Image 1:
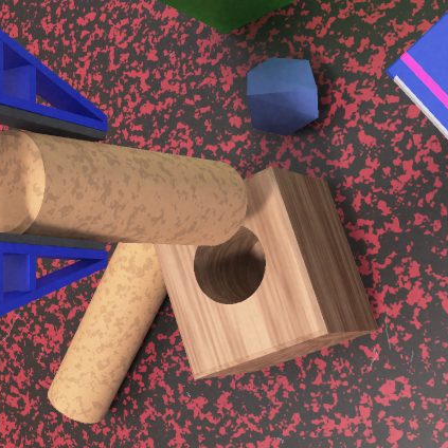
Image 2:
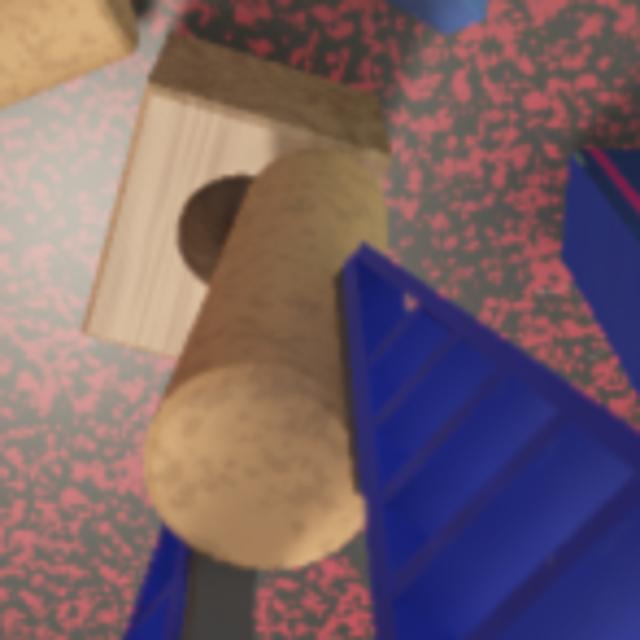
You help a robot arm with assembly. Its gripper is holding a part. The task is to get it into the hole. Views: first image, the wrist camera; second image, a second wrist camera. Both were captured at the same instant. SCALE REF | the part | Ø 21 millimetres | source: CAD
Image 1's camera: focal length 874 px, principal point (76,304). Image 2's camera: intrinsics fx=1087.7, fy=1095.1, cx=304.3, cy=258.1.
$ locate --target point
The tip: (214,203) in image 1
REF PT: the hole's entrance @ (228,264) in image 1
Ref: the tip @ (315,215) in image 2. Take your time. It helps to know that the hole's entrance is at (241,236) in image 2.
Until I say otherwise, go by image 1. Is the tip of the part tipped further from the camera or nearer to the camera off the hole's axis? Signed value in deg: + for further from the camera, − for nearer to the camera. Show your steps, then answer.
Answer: If it were straight, the part would be seen about 30° from end-on
It's seen about 36° from end-on
Its back end leans 36 - 30 = 6° further from the camera, so its tip points nearer to the camera
=> -6

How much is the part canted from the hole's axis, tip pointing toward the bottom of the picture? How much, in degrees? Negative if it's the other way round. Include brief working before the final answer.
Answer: Tip at (214,203)
50 mm back along its center line: (72,190)
If it were straight, that would be at (91,181)
The difference has a component of 10.5 px toward the bottom of the picture
At about 4.88 px/mm, that's 10.5 / 4.88 = 2.2 mm
Its back end leans asin(2.2 / 50) = 3° that way, so its tip points toward the top of the picture
=> -3

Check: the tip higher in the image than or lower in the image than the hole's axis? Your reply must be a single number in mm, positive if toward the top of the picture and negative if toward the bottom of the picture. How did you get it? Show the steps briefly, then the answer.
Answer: Tip at (214,203), hole at (228,264)
Gap along the axis ≈ 14.1 mm
Pushed straight in, it lands at (240,208)
Its miss has a component of 56.5 px toward the top of the picture
Scale that way ≈ 3.82 px/mm
Offset = 56.5 / 3.82 = 14.8 mm
=> +14.8

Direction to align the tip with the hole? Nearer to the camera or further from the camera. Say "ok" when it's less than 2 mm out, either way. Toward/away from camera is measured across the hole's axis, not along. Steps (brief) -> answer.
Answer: Image 1: tip at (214,203), hole at (228,264)
Image 2: tip at (315,215), hole at (241,236)
Let g be the gap along the axis, d the offset away from image 1's camera, and s the offset downward in image 1
s ≈ -14.8 mm
In image 1 it looks 4.8 mm out along the axis: 0.48 g + 0.88 d + 0.06 s = 4.8
In image 2 it looks -4.1 mm out along the axis: 0.39 g - 0.59 d + 0.7 s = -4.1
Solving: g = 14.2 mm, d = -1.3 mm
=> ok
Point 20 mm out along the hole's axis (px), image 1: (189,261)
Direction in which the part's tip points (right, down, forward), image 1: [0.70, -0.03, 0.71]
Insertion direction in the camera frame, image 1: [0.62, 0.00, 0.78]
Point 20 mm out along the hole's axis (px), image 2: (236,291)
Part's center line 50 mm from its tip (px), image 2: (280,376)
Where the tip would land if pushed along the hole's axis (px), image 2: (313,181)

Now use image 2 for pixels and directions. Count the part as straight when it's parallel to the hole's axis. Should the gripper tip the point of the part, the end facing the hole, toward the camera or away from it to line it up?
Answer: Toward the camera

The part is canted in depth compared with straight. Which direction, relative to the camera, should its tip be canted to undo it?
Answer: Toward the camera
